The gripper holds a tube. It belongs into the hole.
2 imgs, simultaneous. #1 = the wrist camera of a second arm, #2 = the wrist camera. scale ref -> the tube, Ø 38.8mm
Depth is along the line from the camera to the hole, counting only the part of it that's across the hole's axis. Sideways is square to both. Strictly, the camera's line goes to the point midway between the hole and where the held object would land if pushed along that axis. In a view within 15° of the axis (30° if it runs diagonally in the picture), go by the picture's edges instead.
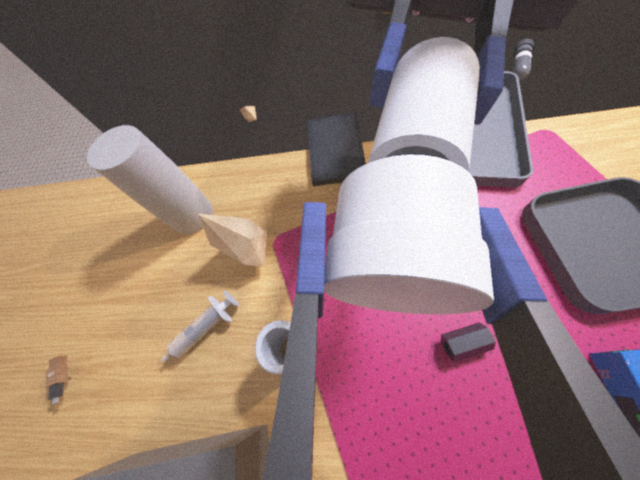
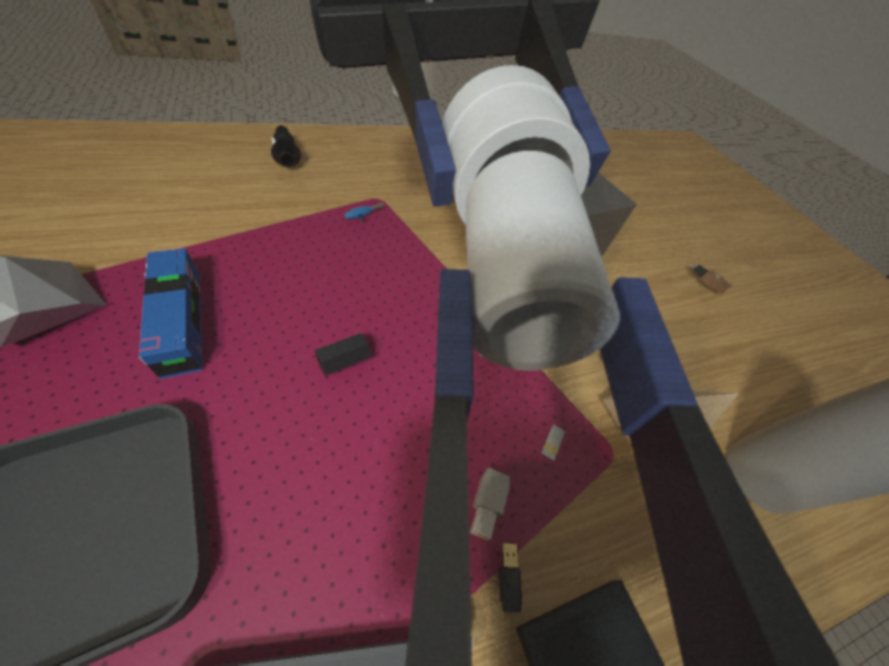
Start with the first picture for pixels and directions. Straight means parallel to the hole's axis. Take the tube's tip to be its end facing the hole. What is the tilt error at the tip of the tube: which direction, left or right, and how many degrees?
Left, 8°
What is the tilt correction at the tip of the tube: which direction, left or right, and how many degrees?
Right, 8°
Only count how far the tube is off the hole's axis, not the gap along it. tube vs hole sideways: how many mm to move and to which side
4.5 mm, left
